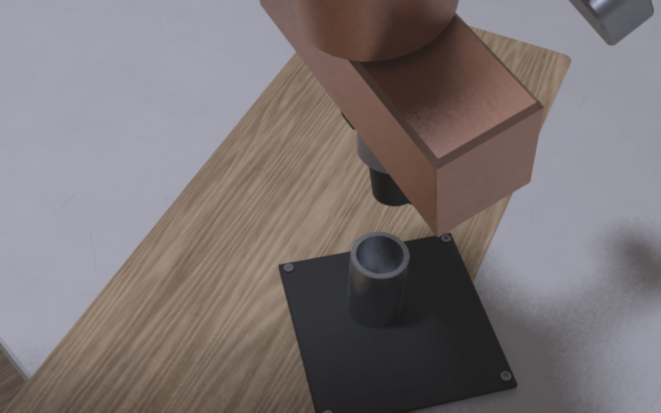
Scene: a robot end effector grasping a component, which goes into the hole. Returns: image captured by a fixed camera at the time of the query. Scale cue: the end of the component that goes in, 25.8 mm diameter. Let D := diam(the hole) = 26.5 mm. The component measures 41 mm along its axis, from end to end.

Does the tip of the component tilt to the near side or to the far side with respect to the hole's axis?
Near side

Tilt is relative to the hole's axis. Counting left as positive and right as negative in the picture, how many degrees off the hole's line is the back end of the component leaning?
3°

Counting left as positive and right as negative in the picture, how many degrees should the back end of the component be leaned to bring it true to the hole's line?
-3°

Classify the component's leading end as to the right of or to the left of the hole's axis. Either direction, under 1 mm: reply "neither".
Right

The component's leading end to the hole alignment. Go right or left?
Left

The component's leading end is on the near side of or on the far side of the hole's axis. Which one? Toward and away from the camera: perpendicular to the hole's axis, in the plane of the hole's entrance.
Near side

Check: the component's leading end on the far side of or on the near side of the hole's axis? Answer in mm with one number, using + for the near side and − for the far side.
8.6
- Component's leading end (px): [394, 191]
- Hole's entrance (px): [379, 254]
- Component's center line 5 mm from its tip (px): [394, 183]
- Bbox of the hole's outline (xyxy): [356, 235, 403, 273]
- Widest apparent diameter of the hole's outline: 48 px
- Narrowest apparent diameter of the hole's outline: 38 px
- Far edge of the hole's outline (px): [382, 235]
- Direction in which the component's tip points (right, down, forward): [0.03, 0.72, 0.69]
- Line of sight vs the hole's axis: 38°
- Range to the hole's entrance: 44.7 cm

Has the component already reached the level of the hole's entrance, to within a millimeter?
No
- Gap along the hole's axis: 62.5 mm
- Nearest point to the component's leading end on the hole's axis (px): [388, 177]
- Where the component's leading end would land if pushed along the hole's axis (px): [384, 267]
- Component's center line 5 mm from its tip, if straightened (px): [394, 184]
